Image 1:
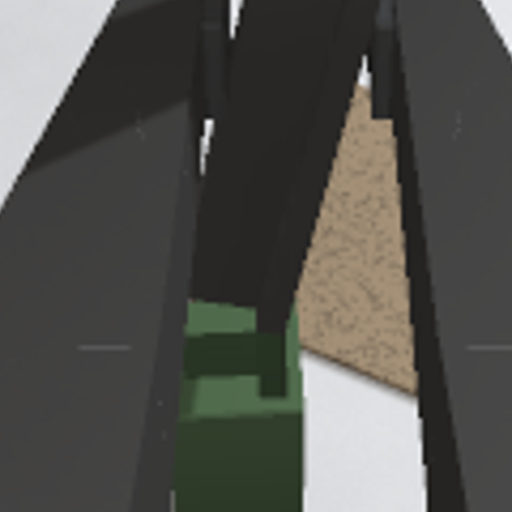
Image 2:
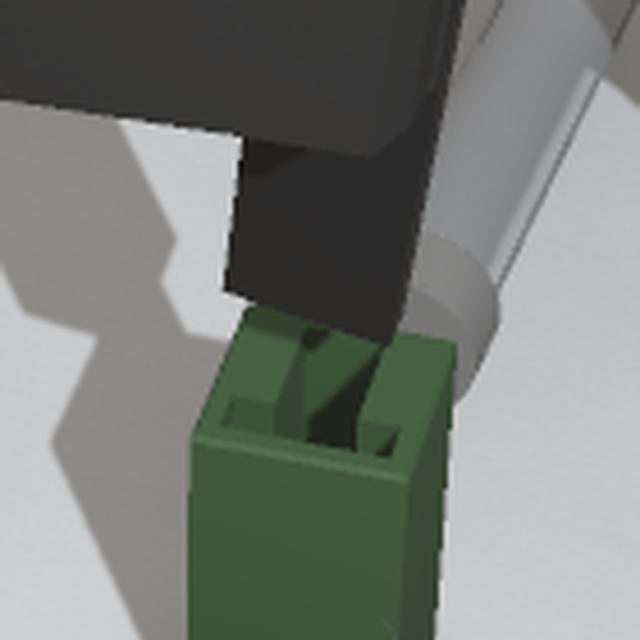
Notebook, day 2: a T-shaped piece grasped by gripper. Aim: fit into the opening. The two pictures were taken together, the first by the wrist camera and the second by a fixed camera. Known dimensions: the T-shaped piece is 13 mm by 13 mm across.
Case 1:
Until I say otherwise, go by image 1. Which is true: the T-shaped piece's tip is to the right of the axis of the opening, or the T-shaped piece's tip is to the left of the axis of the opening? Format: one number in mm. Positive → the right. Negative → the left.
0

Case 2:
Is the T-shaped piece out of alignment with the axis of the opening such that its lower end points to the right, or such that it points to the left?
Left

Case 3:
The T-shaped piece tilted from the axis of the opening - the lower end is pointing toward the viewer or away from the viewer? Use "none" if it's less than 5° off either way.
Toward

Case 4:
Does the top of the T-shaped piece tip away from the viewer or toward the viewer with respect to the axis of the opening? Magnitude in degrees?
Away, 7°
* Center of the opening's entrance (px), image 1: [233, 354]
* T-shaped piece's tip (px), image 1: [230, 291]
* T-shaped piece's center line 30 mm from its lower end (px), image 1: [281, 94]
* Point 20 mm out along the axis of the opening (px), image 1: [230, 250]
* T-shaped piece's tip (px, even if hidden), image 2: [332, 261]
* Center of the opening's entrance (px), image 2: [326, 387]
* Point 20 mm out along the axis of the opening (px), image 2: [335, 179]
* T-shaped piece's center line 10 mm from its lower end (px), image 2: [347, 177]
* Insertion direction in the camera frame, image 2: [-0.05, 0.71, 0.70]
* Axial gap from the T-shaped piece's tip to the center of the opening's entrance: 12 mm
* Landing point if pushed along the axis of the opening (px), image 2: [327, 386]
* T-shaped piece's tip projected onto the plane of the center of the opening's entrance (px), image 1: [233, 353]
